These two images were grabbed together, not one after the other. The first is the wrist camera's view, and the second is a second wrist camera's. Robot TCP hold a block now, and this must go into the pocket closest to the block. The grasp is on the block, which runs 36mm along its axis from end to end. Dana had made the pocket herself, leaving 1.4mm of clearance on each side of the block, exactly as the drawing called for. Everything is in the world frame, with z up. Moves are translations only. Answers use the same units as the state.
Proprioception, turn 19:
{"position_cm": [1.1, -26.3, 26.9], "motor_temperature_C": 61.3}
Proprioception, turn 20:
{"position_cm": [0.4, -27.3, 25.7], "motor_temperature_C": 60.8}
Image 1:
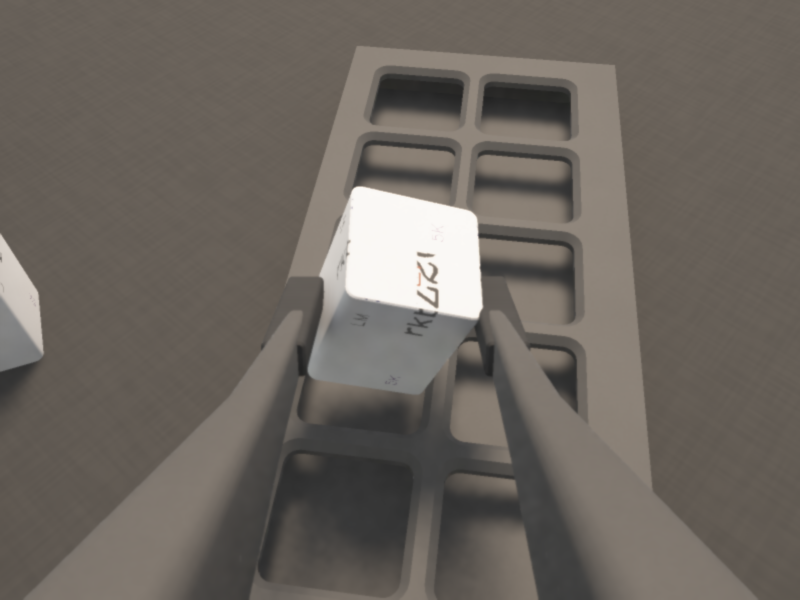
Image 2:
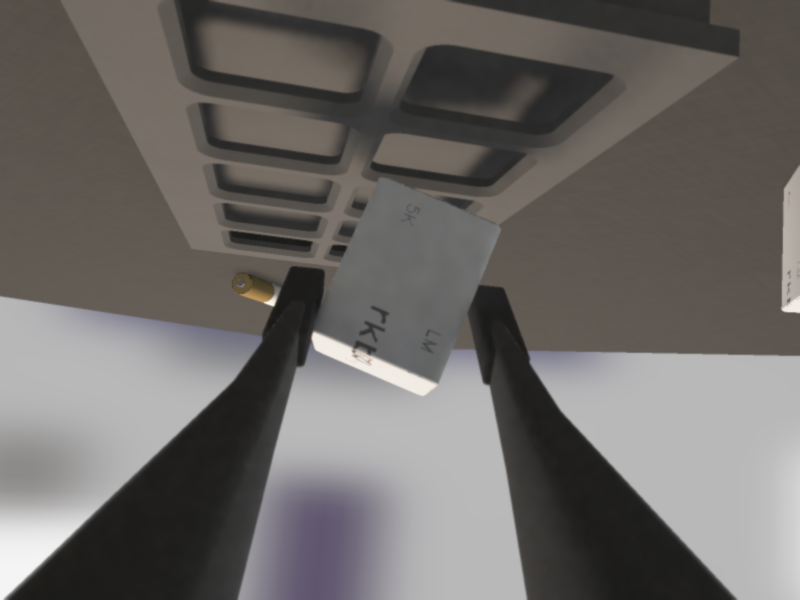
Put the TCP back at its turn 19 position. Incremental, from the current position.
[0.7, 1.0, 1.2]
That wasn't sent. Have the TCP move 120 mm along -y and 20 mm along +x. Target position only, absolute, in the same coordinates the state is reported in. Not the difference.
[2.4, -39.3, 25.7]
